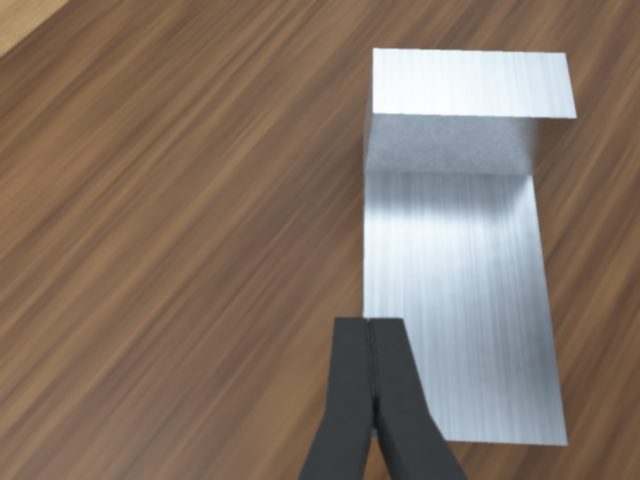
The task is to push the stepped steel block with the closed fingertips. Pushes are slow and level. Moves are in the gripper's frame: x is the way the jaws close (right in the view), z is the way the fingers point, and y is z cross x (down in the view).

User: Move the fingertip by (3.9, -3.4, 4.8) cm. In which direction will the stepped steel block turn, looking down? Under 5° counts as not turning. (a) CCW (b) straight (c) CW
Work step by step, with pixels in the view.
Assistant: The push goes from (367, 333) to (497, 134).
In the view, it goes mostly up.
The center of mass is at (452, 207). Projected to the push's height, it's at (460, 193).
The push's line passes through the center of mass.
Pushing up, through the center of mass, slides it with almost no turn.
Answer: b
